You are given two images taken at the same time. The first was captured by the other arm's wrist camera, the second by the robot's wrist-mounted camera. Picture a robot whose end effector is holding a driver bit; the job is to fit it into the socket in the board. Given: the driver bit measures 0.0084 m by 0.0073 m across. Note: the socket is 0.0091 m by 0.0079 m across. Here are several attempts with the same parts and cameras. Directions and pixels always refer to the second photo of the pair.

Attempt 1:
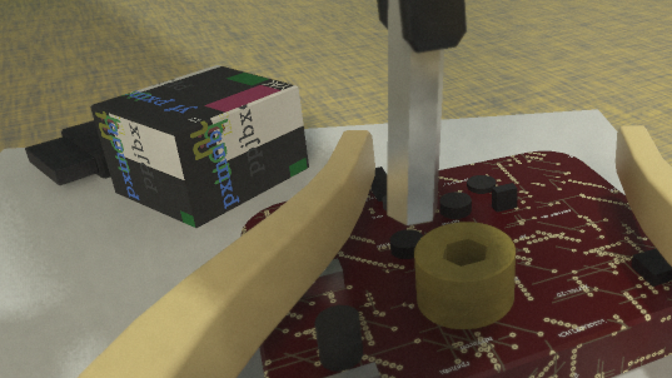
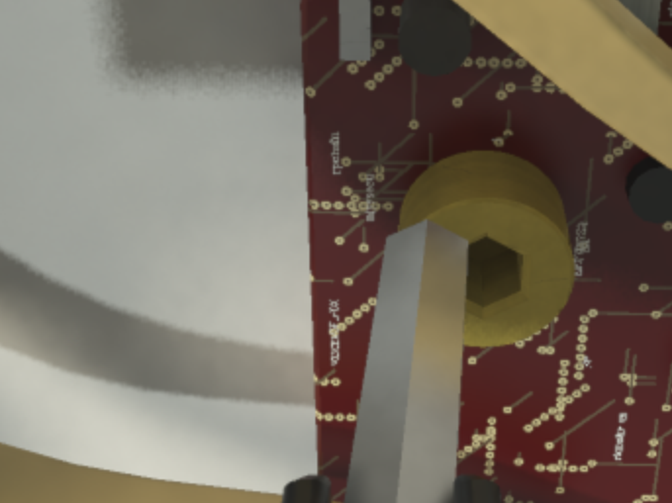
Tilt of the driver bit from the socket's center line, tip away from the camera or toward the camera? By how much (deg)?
toward, 3 degrees
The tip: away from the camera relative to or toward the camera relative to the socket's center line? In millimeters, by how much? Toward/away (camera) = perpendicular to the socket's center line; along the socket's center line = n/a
toward, 12 mm
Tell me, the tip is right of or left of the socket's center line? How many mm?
left, 6 mm
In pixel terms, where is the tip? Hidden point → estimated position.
(427, 254)
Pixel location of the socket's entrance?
(485, 277)
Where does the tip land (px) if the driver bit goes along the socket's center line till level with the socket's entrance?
(428, 180)
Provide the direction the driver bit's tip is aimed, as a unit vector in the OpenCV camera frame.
[0.09, -0.52, 0.85]

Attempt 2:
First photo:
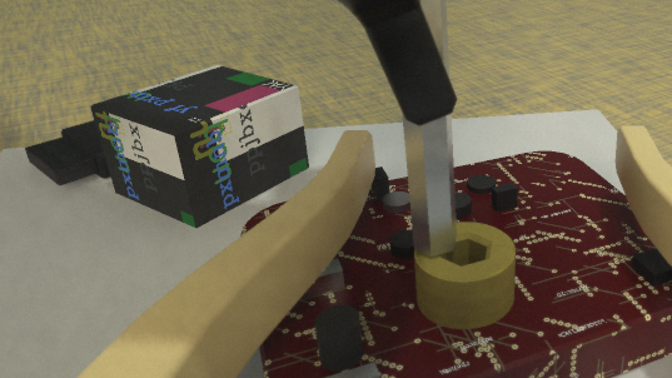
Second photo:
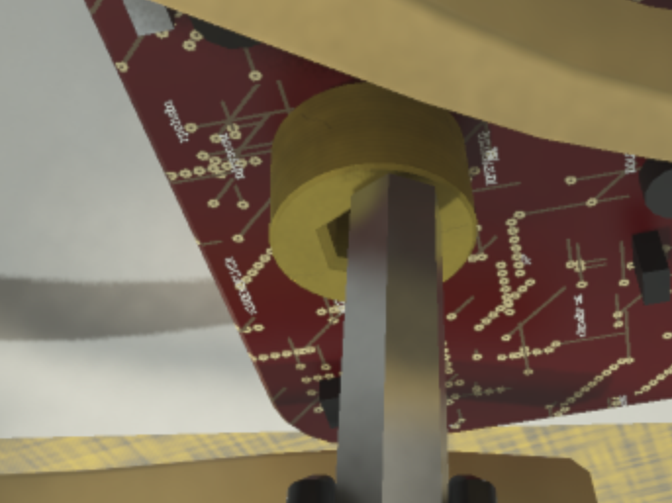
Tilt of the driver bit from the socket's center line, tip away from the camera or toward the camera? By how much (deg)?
away, 2 degrees
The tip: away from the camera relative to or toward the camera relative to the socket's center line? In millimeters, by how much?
toward, 5 mm
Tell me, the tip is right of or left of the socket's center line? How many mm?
right, 2 mm
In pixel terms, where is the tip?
(396, 203)
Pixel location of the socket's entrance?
(374, 240)
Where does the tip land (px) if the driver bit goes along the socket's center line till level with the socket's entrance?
(396, 200)
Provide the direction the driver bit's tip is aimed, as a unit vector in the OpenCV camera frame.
[0.01, -0.68, 0.73]

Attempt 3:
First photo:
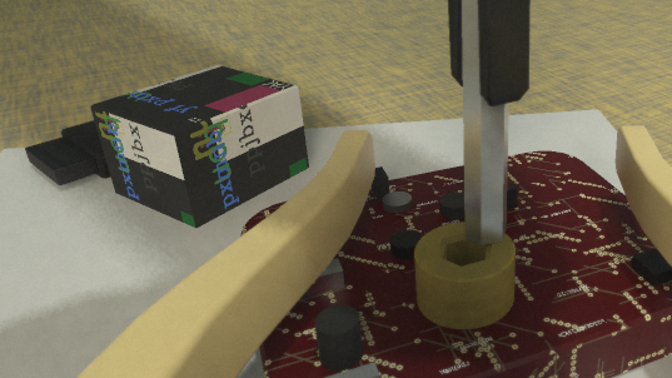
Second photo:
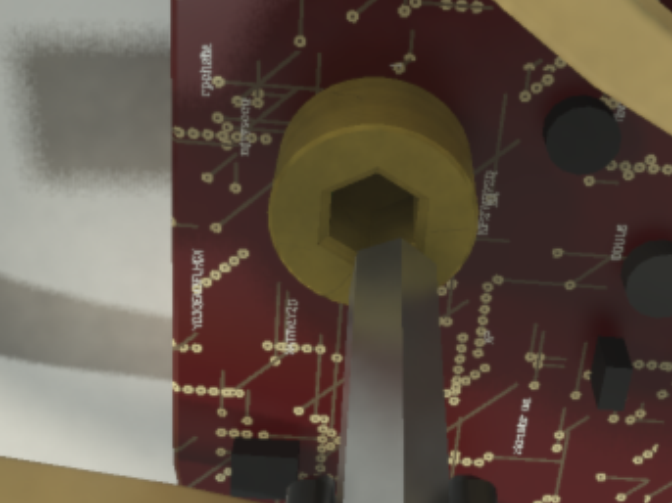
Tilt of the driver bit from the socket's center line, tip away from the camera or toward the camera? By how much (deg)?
0 degrees
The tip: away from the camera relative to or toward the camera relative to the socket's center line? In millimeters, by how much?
away, 5 mm
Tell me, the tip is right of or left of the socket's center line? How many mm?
right, 2 mm
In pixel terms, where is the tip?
(392, 273)
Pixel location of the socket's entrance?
(373, 222)
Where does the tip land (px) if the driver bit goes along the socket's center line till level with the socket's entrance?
(392, 272)
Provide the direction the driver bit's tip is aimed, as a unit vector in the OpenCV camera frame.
[0.00, -0.46, 0.89]

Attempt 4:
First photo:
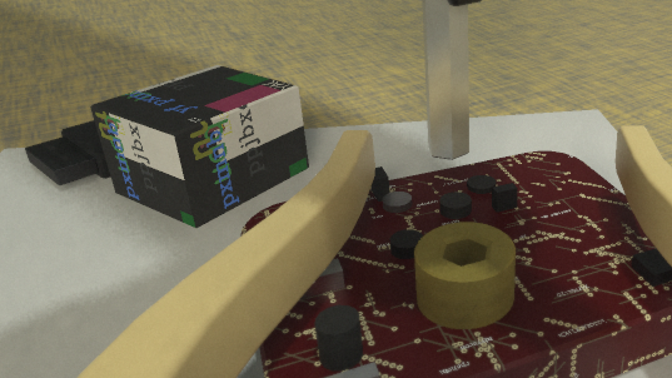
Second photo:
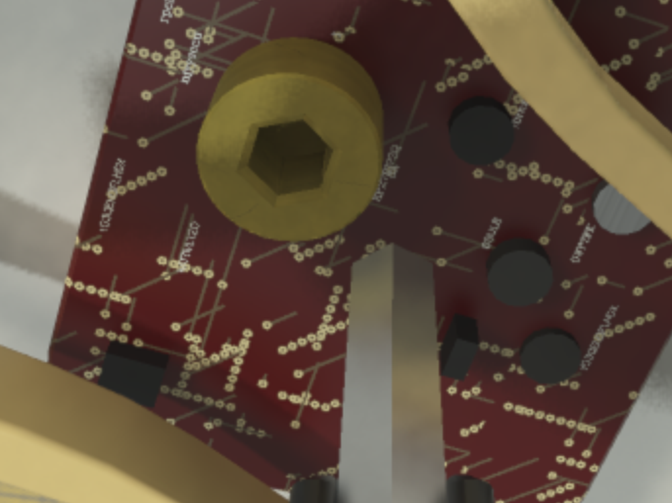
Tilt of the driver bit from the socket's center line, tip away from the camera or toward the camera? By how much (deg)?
0 degrees
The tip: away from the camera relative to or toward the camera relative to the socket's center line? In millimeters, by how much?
away, 4 mm
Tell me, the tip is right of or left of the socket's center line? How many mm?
right, 11 mm
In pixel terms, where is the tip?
(392, 280)
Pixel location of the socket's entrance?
(289, 161)
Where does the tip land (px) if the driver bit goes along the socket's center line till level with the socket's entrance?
(392, 206)
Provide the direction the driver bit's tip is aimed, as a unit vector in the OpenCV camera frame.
[0.00, -0.44, 0.90]

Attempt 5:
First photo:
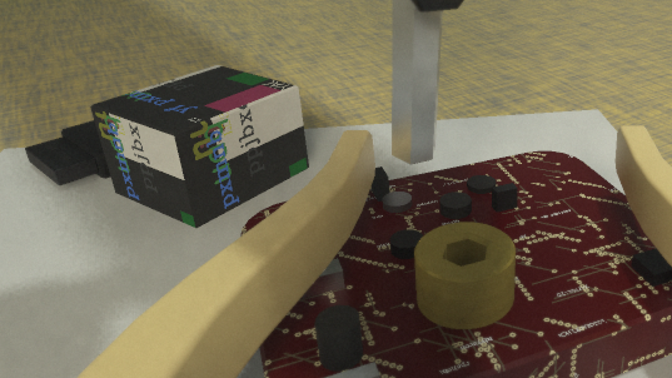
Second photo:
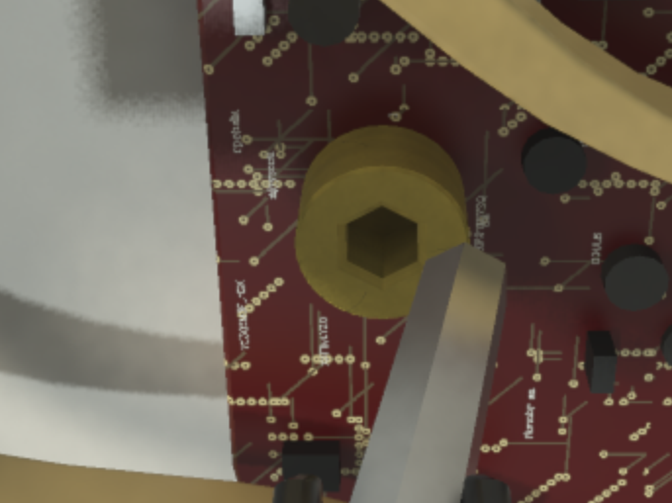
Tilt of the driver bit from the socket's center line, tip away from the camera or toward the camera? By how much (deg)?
0 degrees
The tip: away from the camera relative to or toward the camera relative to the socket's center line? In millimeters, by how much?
toward, 6 mm
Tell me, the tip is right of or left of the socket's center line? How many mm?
right, 8 mm
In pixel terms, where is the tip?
(467, 279)
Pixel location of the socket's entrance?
(382, 246)
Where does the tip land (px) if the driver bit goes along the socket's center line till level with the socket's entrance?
(457, 192)
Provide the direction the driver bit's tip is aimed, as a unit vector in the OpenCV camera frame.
[0.18, -0.44, 0.88]

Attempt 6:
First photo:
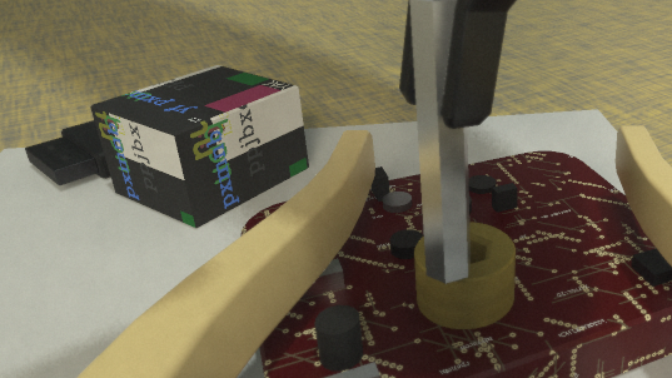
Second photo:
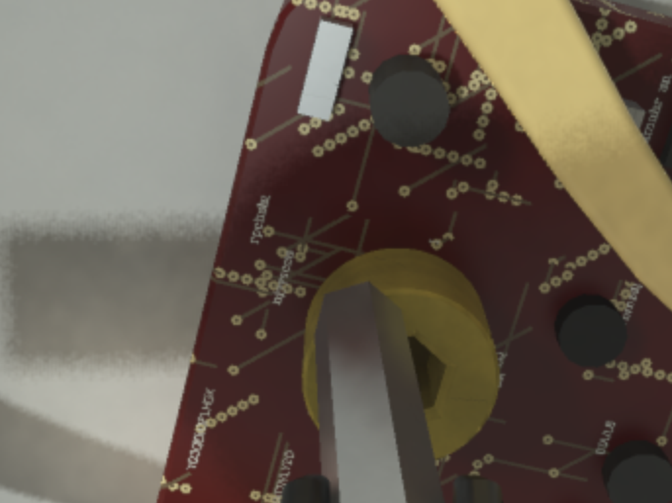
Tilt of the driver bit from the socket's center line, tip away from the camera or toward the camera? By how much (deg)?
toward, 1 degree
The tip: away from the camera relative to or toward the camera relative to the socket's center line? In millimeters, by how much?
toward, 7 mm
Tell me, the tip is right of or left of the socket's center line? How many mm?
left, 4 mm
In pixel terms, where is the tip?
(357, 319)
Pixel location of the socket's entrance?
(401, 381)
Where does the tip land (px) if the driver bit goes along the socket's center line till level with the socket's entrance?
(357, 318)
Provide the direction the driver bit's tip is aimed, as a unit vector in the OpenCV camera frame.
[-0.09, -0.31, 0.95]
